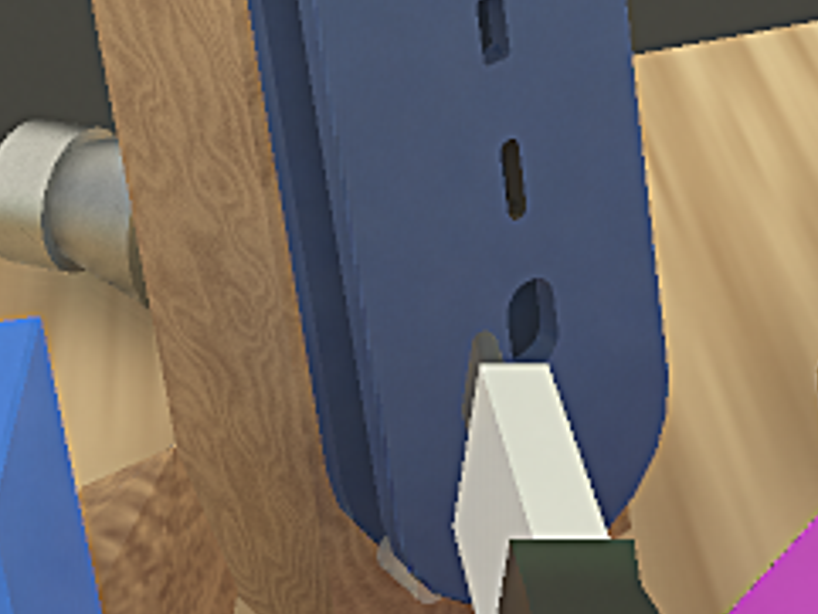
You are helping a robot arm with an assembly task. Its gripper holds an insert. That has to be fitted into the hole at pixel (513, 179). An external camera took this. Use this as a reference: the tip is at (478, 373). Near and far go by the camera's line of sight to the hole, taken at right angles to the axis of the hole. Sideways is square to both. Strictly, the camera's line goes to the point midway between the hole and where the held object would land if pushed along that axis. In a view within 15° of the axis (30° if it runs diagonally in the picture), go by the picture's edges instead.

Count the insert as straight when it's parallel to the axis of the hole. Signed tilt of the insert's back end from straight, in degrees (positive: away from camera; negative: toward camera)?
-17°

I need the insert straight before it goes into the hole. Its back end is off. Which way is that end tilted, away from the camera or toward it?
Toward the camera.

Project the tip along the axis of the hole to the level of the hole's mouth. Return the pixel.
(338, 270)

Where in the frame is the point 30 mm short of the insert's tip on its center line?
(538, 572)

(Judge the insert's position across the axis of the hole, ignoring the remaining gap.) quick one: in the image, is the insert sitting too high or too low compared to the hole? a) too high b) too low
b

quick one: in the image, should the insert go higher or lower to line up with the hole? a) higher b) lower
a

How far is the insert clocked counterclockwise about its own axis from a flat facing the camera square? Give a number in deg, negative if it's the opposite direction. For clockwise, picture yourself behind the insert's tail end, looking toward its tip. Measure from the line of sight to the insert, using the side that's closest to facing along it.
-23

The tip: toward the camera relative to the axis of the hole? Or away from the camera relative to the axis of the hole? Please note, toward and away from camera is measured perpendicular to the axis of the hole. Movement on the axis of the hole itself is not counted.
toward

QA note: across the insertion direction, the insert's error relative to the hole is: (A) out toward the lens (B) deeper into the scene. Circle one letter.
A

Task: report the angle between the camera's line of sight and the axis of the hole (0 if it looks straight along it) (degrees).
44 deg

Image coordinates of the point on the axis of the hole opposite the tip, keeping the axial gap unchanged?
(659, 268)

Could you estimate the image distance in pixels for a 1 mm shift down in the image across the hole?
9.0

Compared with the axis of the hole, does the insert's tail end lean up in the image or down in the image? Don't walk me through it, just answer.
down

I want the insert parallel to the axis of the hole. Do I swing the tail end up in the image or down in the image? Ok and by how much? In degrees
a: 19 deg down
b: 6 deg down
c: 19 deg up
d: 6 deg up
c

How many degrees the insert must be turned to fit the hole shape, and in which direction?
16° counterclockwise
